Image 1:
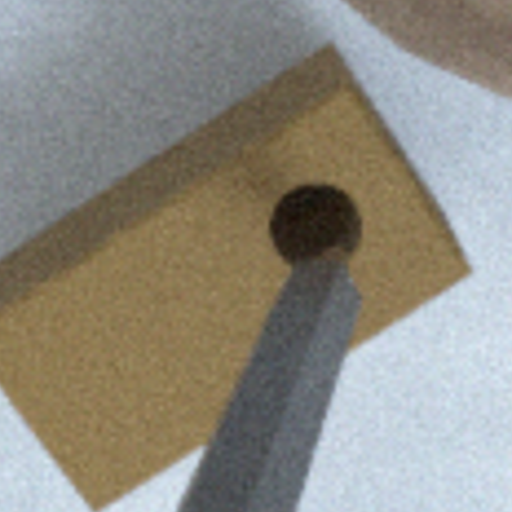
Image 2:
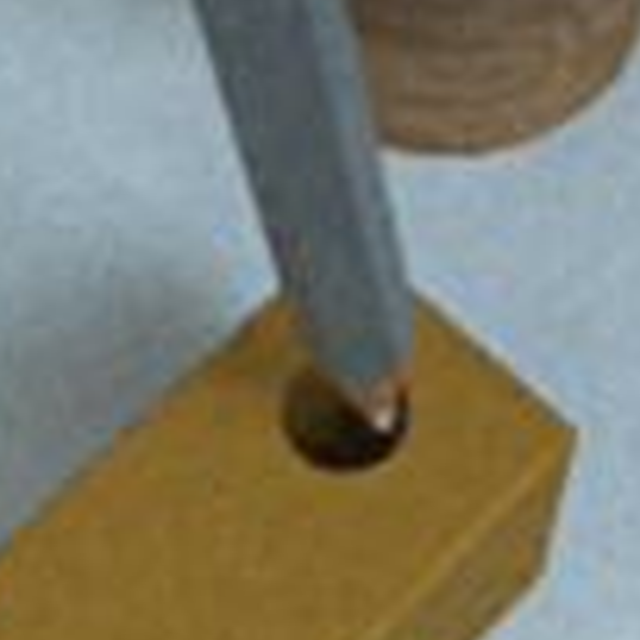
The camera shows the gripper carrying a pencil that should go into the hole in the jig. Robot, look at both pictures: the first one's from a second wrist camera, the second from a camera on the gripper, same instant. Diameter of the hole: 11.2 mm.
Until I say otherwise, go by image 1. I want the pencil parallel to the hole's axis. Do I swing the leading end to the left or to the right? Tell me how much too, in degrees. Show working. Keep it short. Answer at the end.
Leading end at (338, 249)
50 mm back along its center line: (281, 393)
If it were straight, that would be at (372, 385)
The difference has a component of 90.6 px to the left
At about 10.58 px/mm, that's 90.6 / 10.58 = 8.6 mm
Its rear end leans asin(8.6 / 50) = 10° that way, so its leading end points to the right
So: 10 deg left
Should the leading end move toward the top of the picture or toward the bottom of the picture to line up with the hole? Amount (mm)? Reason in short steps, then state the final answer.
Leading end at (338, 249), hole at (315, 228)
Gap along the axis ≈ 1.4 mm
Pushed straight in, it lands at (337, 246)
Its miss has a component of 19.0 px toward the bottom of the picture
Scale that way ≈ 8.07 px/mm
Offset = 19.0 / 8.07 = 2.4 mm
So: 2.4 mm up
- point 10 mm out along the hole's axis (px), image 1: (320, 249)
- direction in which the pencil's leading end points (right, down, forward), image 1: [0.02, -0.22, 0.97]
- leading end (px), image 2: (382, 423)
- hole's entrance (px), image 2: (345, 412)
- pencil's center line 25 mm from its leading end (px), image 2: (351, 308)
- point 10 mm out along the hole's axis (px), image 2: (352, 361)
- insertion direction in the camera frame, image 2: [-0.17, 0.61, 0.78]
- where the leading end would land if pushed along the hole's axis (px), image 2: (381, 430)
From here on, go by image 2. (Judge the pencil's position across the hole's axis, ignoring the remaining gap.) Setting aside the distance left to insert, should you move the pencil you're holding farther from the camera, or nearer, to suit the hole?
Farther
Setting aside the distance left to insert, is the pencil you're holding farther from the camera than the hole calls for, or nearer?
Nearer
